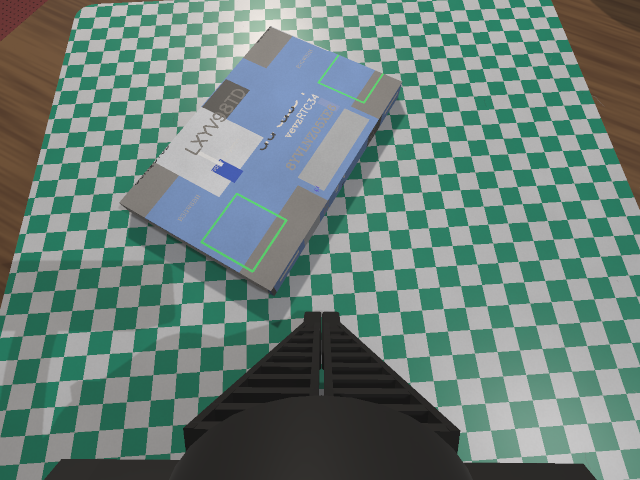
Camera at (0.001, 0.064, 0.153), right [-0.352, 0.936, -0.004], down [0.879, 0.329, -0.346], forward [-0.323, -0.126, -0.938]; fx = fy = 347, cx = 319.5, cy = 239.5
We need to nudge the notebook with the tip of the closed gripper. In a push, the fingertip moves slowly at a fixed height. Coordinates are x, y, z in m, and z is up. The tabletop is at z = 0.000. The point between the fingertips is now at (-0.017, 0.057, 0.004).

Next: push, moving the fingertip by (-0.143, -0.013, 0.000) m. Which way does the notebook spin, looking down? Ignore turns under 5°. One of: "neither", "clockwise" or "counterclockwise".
counterclockwise

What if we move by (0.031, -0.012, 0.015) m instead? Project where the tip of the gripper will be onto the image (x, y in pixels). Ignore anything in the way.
(259, 385)

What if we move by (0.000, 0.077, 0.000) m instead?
(505, 389)

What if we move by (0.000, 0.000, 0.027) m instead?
(321, 309)

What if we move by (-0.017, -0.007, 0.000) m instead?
(320, 277)
